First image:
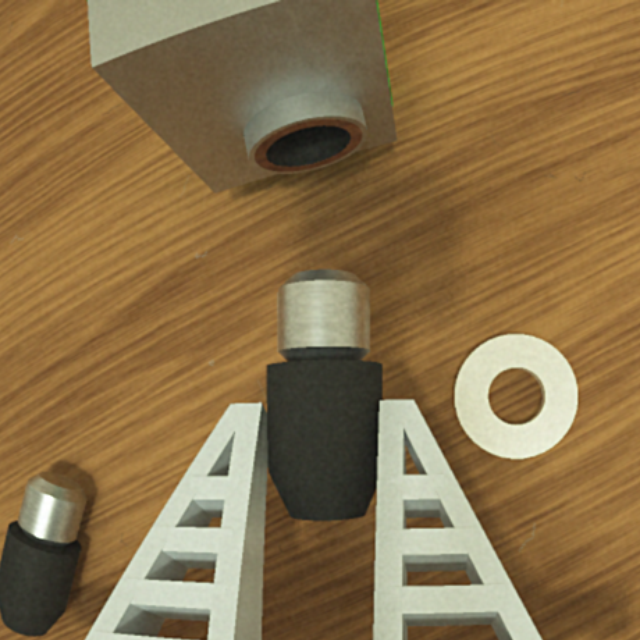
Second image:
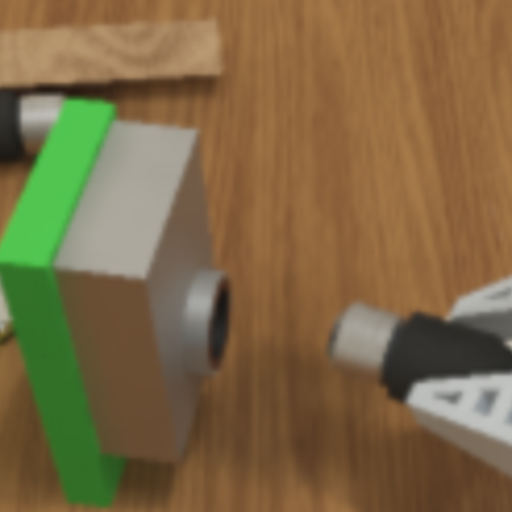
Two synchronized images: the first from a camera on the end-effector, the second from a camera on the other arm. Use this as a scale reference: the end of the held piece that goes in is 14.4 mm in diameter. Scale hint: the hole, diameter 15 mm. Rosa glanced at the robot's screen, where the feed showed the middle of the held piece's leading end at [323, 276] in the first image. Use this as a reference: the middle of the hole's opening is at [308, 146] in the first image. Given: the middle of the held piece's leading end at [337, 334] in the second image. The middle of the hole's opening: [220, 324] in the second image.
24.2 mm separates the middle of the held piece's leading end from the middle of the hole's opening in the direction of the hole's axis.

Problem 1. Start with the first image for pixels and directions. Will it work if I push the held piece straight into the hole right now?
Not yet. Swing the held piece's tail end 13 degrees right, pivoting on its leading end. Shift the held piece 2.5 mm right and 3.7 mm away from the camera. Then guide it straight in.
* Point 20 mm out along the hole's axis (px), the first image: [334, 253]
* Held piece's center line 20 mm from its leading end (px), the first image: [324, 404]
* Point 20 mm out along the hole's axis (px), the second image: [318, 336]
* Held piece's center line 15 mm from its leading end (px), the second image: [409, 356]
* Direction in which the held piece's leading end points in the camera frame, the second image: [-0.92, -0.30, 0.23]
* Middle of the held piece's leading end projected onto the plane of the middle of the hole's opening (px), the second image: [215, 319]
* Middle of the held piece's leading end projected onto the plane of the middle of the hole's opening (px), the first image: [291, 141]
